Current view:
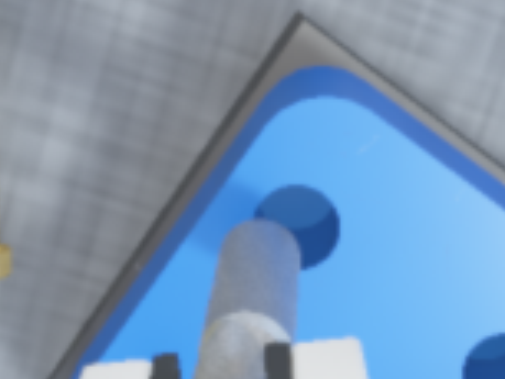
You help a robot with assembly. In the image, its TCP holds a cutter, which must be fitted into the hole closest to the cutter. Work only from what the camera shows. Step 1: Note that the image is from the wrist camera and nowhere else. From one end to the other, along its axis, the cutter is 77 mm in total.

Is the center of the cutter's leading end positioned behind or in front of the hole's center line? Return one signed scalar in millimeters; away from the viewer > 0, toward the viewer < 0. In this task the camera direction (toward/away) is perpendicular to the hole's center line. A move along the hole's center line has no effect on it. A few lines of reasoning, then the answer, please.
Leading end at [259, 255], hole at [296, 228]
Gap along the axis ≈ 6.8 mm
Pushed straight in, it lands at [260, 239]
Its miss has a component of 12.6 px away from the viewer
Scale that way ≈ 7.26 px/mm
Offset = 12.6 / 7.26 = 1.7 mm
So: 1.7
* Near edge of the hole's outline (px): [297, 184]
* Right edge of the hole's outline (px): [340, 229]
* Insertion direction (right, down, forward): [-0.05, -0.45, 0.89]
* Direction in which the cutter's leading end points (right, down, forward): [-0.02, -0.46, 0.89]
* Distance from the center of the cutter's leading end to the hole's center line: 5.0 mm
